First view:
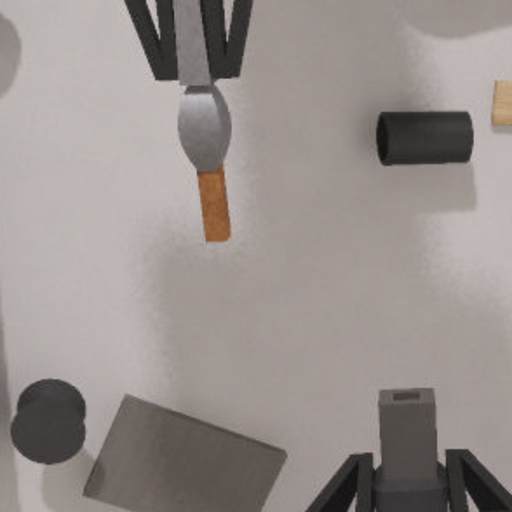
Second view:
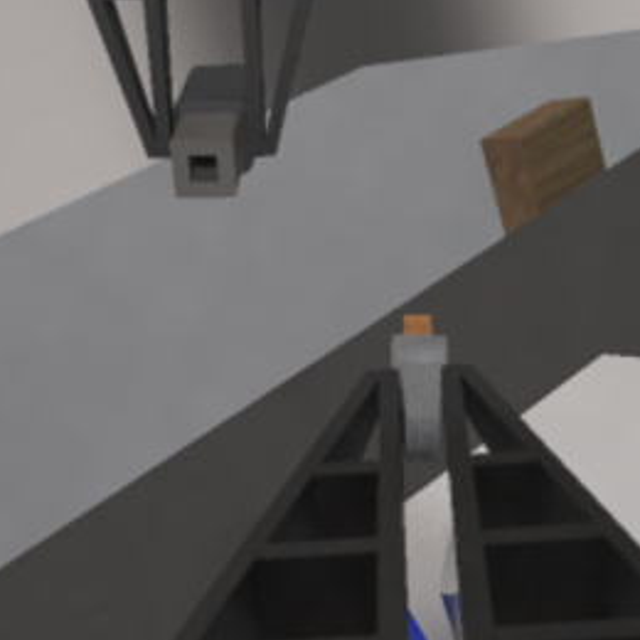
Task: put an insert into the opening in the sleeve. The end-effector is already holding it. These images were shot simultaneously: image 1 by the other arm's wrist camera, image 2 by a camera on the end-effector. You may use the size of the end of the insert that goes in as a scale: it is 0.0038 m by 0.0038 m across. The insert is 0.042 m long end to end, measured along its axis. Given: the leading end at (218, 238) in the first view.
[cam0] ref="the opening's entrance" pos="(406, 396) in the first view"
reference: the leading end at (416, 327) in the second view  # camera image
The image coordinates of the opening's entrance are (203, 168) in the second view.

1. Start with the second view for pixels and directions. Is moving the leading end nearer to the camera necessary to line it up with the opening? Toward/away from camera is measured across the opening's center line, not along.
yes
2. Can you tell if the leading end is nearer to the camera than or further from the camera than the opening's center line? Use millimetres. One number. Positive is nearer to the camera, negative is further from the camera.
-10
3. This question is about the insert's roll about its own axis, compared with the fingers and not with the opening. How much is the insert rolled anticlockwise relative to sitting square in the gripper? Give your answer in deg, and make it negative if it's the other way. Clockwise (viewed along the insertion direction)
-5
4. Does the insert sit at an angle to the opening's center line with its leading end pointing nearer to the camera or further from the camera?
further
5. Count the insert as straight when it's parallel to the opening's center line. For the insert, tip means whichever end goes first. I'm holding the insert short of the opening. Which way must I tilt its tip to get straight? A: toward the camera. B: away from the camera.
A
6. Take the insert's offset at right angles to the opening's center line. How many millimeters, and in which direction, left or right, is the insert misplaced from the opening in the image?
33 mm, right
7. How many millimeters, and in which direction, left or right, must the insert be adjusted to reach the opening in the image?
33 mm, left
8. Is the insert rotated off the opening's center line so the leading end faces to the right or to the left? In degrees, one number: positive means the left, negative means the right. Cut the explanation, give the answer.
-2
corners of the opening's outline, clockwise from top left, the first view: (393, 393), (419, 391), (419, 399), (393, 400)
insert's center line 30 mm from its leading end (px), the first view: (196, 52)
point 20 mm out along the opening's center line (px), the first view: (401, 274)
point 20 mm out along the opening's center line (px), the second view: (187, 218)
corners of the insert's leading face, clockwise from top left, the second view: (403, 314), (430, 314), (429, 340), (402, 340)
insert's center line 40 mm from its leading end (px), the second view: (422, 433)
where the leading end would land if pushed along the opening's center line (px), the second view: (412, 255)
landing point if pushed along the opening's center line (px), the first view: (232, 381)
